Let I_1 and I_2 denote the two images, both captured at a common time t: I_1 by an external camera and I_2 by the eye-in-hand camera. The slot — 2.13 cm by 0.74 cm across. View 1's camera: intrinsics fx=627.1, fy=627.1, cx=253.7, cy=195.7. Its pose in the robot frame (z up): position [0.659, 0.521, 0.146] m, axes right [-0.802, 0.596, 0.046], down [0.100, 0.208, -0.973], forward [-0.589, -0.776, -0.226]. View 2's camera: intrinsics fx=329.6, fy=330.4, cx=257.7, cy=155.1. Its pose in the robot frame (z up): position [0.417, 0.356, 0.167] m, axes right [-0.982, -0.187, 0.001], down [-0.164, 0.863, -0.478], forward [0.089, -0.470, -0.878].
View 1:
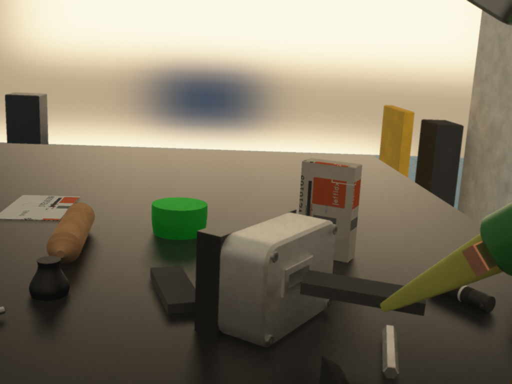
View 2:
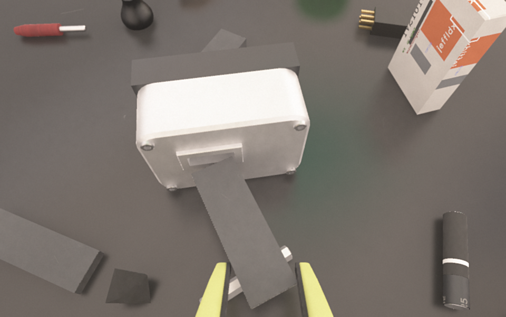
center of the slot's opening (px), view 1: [299, 276]
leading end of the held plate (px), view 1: [304, 281]
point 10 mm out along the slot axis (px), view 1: [316, 280]
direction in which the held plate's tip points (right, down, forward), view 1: [-0.96, -0.13, 0.25]
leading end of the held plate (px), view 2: [212, 167]
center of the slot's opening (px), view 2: [211, 159]
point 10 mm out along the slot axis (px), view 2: [213, 178]
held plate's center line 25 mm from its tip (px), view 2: [235, 214]
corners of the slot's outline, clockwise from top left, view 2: [186, 158], [234, 152], [235, 159], [189, 165]
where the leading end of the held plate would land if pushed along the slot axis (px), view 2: [211, 161]
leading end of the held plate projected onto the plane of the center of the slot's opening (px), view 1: [298, 280]

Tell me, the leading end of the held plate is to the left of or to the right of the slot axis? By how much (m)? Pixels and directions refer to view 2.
0.0000 m

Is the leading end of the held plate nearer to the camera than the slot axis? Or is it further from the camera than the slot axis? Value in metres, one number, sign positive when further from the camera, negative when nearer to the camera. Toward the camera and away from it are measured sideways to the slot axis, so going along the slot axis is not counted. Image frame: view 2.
0.0021

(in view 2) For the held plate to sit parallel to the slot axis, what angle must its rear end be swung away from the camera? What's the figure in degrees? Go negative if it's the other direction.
-0.4

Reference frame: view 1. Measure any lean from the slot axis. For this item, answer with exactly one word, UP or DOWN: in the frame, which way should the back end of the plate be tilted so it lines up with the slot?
DOWN

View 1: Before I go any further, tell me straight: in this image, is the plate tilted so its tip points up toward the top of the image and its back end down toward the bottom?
No
